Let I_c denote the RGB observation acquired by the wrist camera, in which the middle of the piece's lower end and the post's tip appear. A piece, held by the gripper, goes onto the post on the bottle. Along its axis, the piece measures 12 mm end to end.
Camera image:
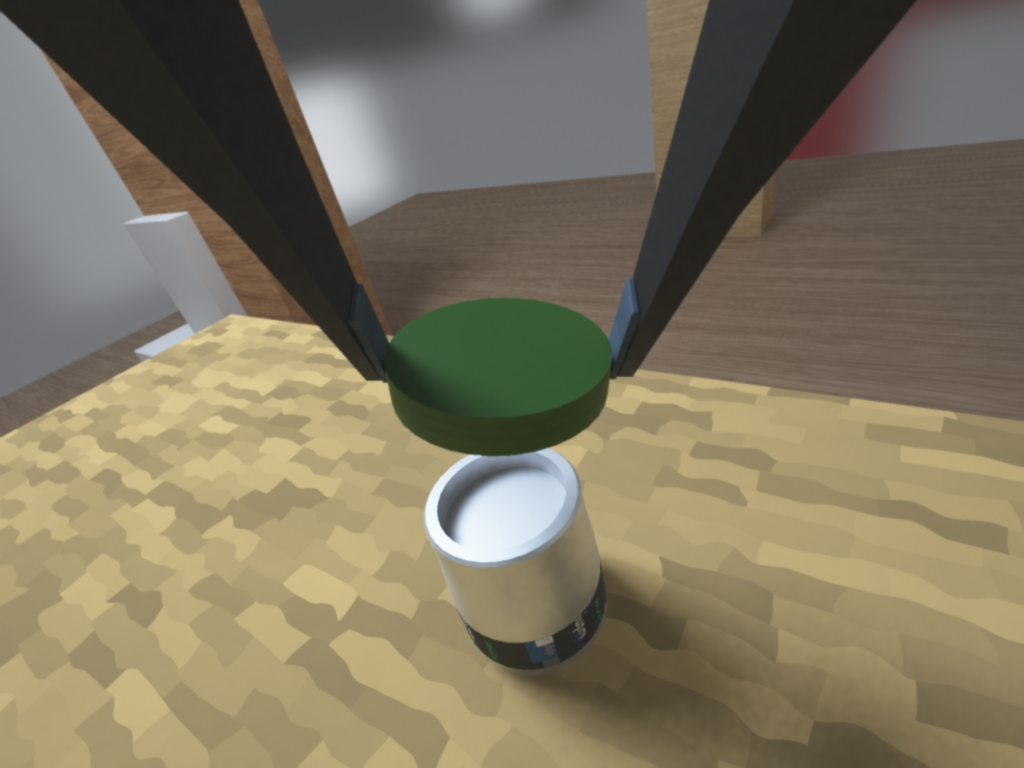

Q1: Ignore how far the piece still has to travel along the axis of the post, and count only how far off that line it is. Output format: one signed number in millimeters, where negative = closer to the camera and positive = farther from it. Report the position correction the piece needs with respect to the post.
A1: 7
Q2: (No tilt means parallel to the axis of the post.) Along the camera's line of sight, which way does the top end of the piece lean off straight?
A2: Toward the camera
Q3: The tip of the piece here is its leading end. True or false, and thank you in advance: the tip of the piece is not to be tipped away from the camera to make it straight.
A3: True
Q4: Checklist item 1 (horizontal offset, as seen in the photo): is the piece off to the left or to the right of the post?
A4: Right
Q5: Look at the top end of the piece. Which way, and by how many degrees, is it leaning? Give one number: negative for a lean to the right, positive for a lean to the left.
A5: -11°
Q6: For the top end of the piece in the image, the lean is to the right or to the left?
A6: right
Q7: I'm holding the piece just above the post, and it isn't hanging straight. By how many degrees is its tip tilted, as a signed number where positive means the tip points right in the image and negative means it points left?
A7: -11°
